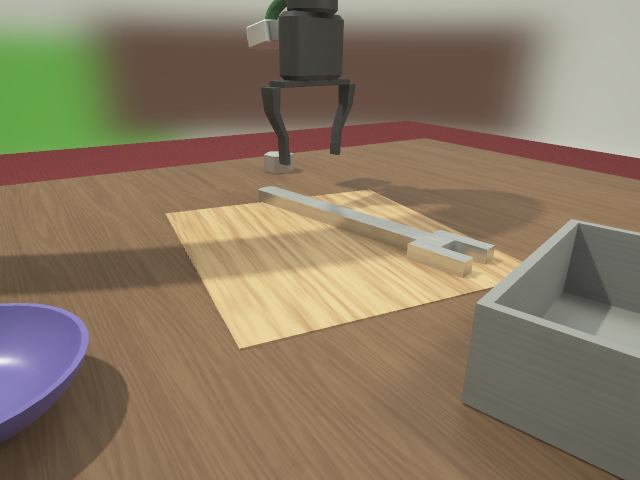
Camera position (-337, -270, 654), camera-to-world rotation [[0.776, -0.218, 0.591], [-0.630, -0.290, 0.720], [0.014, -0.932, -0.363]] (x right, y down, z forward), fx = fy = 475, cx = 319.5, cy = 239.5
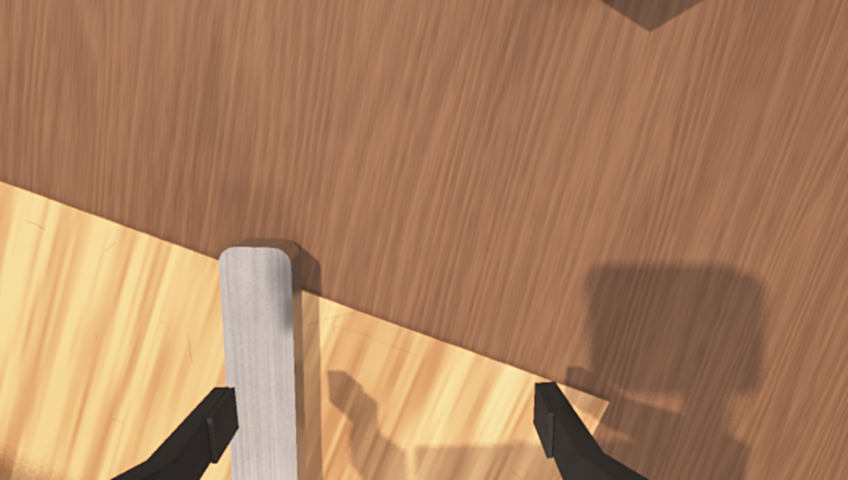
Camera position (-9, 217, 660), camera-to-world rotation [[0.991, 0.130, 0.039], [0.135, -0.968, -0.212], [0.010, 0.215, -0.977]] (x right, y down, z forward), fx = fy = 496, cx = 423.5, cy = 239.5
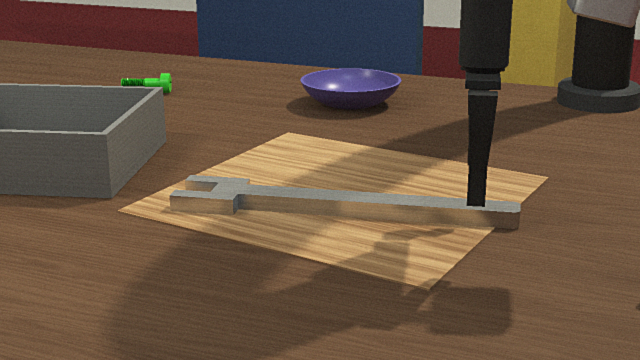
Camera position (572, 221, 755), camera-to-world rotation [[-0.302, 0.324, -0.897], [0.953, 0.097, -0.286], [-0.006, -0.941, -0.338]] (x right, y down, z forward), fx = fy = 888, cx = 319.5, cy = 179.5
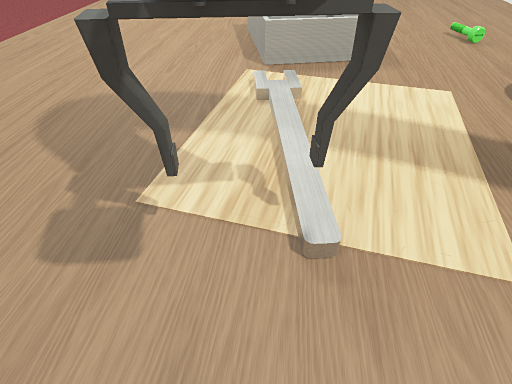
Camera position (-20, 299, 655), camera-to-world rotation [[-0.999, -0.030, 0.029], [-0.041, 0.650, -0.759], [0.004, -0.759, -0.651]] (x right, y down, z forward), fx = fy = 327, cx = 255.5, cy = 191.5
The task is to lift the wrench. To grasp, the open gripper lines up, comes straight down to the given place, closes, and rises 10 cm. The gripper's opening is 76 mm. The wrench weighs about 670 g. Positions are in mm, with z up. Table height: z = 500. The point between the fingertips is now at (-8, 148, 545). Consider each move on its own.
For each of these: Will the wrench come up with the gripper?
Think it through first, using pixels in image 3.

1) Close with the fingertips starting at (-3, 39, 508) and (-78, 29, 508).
Open fingertips: (322, 218) and (337, 183)
Their height above the table: 8 mm
Way in: clear.
The fingers overlap it by 5 mm from their tips.
Width at the pads: 22 mm
Once gripped, the pads press on it head-on.
Weight: about 670 g
Center of mass: (328, 202), 2 mm horizontally from the middle of where it's gripped
The pads can hold that.
Answer: Yes.

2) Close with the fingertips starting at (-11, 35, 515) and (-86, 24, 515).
Open fingertips: (320, 204) and (335, 171)
Their height above the table: 15 mm
Way in: clear.
Between the pads: nothing. They close 2 mm short of it.
Answer: No.
